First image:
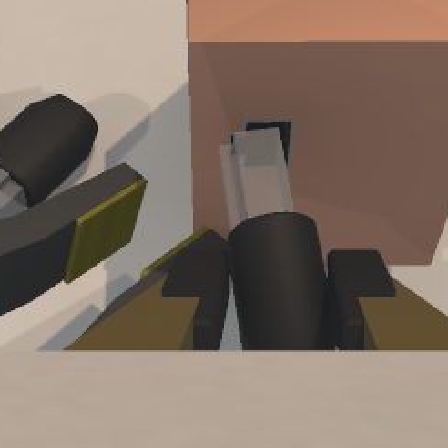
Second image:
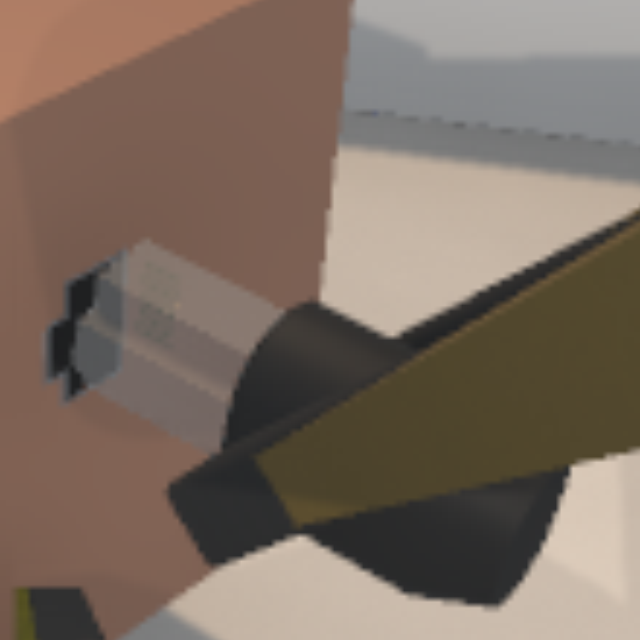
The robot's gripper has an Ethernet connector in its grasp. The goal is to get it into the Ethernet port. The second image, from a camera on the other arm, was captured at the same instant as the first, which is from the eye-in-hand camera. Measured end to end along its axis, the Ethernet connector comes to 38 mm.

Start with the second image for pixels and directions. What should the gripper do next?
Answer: Swing the Ethernet connector's tail end 9 deg toward the viewer, pivoting on its tip. Shift the Ethernet connector 1.9 mm toward the bottom of the picture and 4.6 mm away from the viewer. Then slide it straight in.
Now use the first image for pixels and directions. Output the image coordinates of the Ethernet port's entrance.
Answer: [267, 144]
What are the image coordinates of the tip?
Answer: [255, 148]
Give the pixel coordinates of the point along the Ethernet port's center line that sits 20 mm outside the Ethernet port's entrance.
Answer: [273, 254]
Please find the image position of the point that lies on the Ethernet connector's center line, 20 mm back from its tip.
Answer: [276, 268]
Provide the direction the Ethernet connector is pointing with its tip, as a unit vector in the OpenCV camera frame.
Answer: [-0.16, -0.87, 0.47]
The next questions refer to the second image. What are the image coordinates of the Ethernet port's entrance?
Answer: [94, 328]
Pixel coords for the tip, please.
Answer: [112, 311]
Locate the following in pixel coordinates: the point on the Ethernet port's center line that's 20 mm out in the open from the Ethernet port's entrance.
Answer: [279, 428]
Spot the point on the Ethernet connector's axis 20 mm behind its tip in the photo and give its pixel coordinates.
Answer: [320, 424]
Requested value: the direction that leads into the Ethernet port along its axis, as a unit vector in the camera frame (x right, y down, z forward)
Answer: [-0.67, -0.40, 0.62]
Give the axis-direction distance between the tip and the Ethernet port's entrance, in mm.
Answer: 3.9
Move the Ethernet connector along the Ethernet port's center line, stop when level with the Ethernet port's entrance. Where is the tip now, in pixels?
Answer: [78, 293]
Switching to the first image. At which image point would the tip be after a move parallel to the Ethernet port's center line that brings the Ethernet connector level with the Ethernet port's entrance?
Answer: [254, 127]
